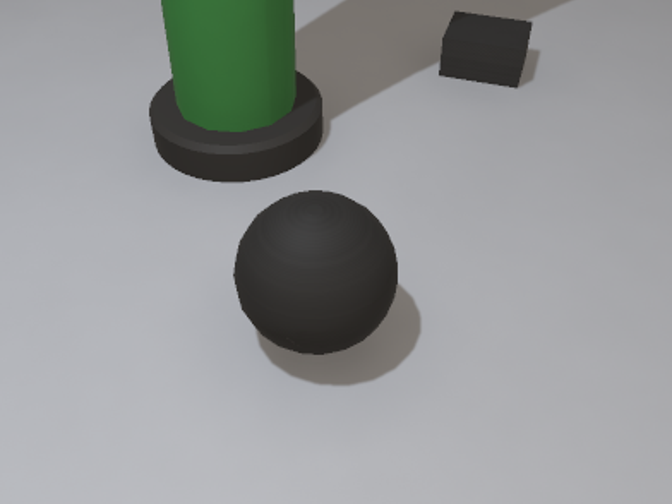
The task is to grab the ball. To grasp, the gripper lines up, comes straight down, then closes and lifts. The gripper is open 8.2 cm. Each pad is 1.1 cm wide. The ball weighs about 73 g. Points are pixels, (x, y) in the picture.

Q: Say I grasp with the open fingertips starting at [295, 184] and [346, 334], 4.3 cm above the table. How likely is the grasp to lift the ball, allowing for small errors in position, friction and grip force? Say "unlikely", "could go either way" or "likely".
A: could go either way
